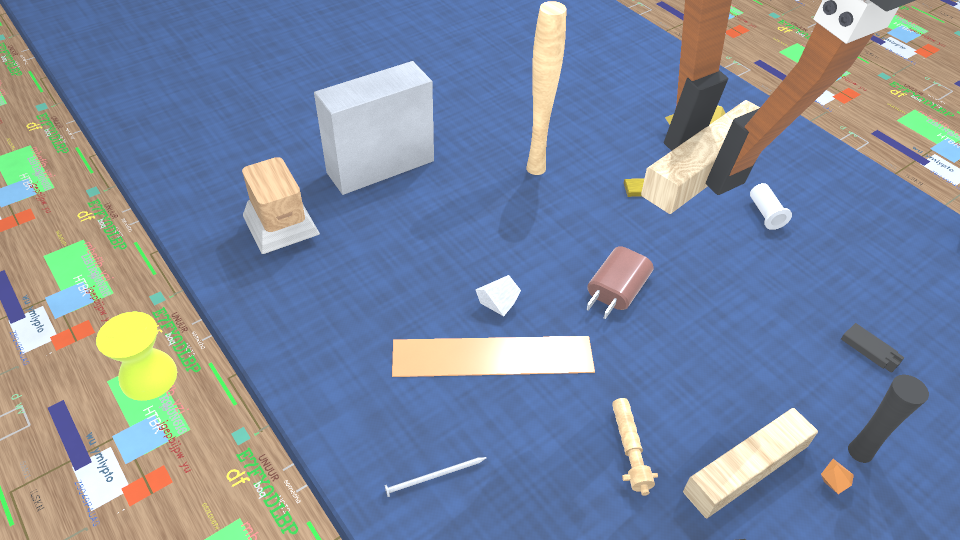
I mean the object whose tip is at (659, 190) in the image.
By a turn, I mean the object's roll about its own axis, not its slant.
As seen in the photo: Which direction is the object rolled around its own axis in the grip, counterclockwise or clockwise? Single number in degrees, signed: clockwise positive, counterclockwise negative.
-6

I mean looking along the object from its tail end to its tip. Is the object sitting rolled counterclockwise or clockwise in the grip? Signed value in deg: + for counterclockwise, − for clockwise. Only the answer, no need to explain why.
-6
